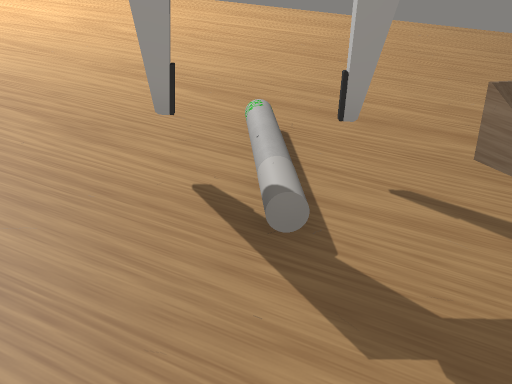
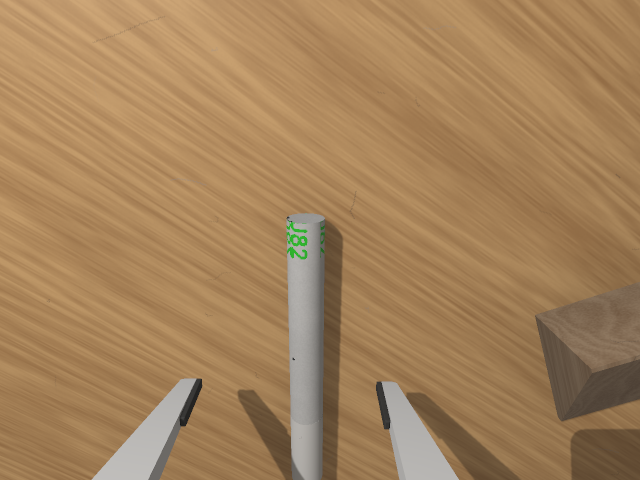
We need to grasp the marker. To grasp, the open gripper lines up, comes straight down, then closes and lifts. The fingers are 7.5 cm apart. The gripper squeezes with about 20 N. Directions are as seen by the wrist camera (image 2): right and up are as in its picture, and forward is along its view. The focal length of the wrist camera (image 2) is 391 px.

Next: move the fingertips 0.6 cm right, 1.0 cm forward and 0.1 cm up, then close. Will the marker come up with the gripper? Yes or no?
No

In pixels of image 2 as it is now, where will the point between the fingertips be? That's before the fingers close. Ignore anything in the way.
(304, 373)

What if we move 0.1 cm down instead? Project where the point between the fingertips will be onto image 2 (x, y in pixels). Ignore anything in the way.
(289, 385)
